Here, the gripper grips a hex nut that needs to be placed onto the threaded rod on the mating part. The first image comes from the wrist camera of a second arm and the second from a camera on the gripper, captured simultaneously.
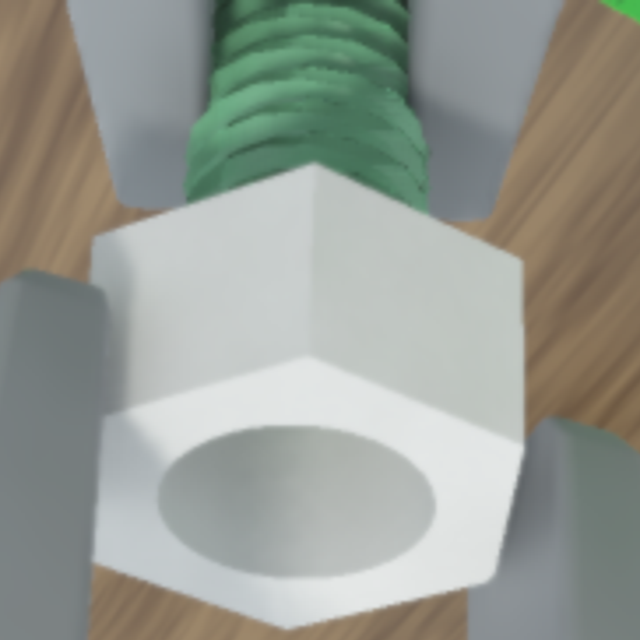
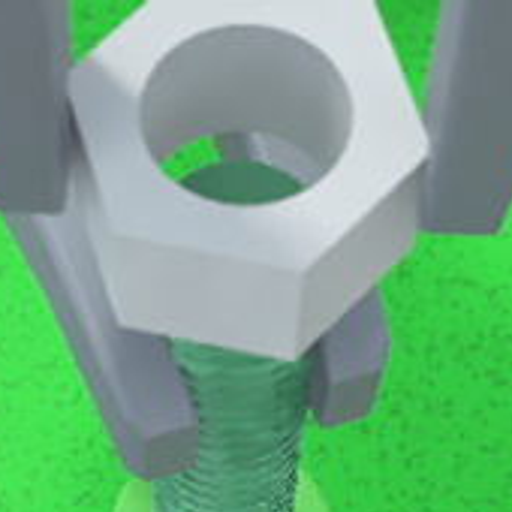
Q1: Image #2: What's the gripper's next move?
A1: It's lined up and straight, so push it straight on.
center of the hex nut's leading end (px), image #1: (302, 320)
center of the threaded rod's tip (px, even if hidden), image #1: (303, 287)
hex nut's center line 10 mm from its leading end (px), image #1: (296, 502)
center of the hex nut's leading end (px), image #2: (240, 215)
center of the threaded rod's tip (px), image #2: (239, 232)
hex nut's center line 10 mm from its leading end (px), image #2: (245, 115)
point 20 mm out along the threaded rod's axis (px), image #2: (251, 19)
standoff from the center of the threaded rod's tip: 2 mm
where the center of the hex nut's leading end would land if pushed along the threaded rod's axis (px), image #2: (239, 233)
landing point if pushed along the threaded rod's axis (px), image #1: (303, 288)
